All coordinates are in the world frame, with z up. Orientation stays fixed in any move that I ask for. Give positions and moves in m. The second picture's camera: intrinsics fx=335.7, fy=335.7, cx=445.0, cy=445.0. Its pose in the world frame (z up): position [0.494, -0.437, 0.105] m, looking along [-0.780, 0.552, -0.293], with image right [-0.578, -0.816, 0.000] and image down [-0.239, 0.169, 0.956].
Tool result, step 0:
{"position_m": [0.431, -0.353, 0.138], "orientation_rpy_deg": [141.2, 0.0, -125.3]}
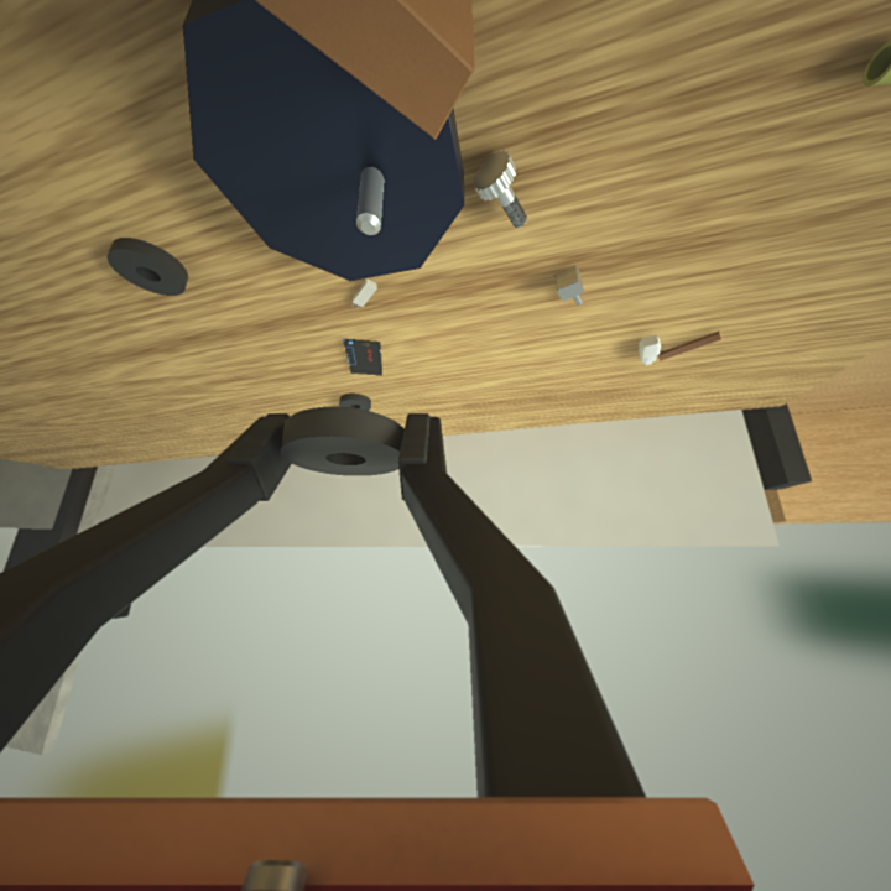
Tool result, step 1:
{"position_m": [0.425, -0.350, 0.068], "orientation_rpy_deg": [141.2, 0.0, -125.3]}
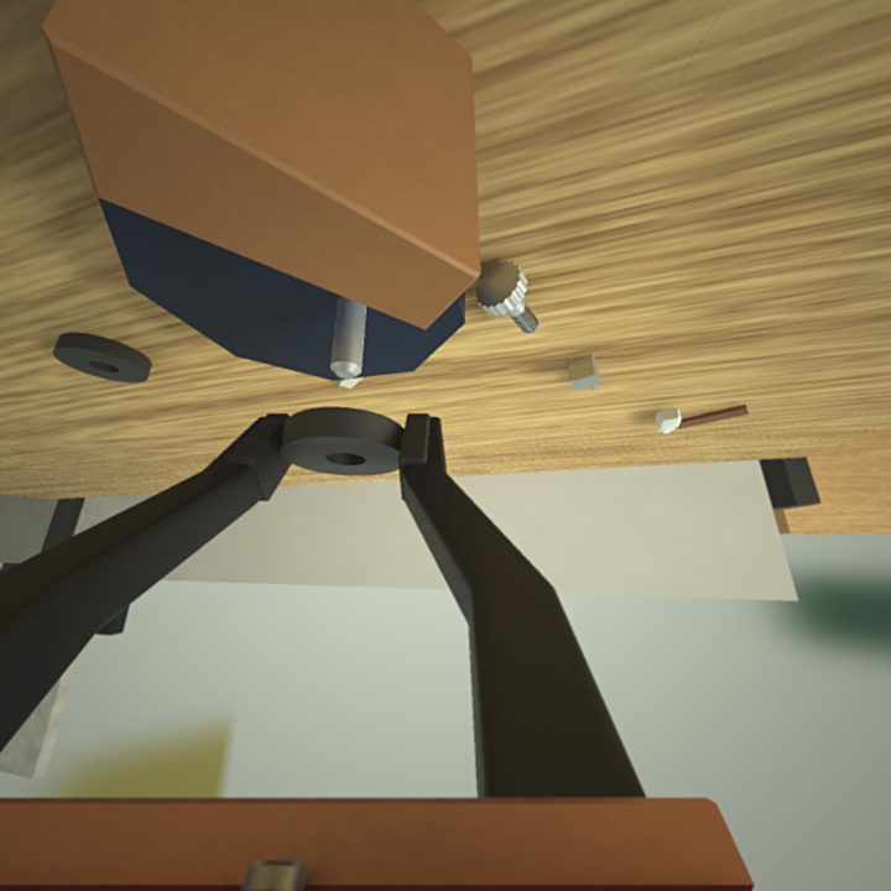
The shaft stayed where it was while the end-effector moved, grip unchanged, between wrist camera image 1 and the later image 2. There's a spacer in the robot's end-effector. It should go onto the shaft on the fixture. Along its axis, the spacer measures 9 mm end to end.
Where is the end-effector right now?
[0.425, -0.350, 0.068]
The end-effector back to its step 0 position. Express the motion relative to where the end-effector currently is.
[0.006, -0.003, 0.070]
